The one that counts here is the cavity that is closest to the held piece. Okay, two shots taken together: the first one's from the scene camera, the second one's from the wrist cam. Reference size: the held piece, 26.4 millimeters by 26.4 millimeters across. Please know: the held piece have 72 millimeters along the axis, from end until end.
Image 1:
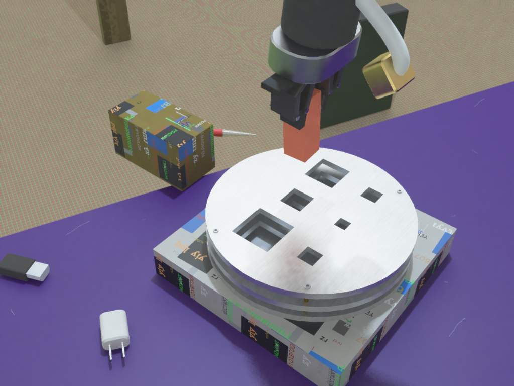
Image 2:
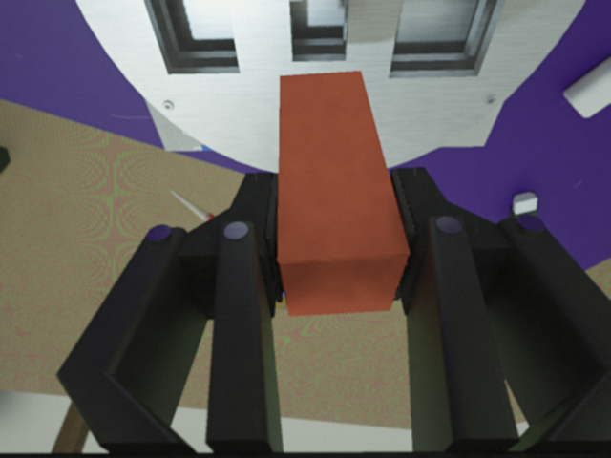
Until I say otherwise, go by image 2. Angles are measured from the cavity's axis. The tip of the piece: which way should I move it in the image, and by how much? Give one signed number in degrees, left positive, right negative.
-2°

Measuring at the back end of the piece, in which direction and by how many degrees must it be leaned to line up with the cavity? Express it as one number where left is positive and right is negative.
+2°

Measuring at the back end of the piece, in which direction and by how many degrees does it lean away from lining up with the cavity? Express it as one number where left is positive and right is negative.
-2°

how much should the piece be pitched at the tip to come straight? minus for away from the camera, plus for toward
-2°

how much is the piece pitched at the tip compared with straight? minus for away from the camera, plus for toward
+2°

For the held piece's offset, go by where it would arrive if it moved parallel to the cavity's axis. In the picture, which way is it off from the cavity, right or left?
left

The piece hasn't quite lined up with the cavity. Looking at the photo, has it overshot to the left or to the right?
It has overshot to the left.
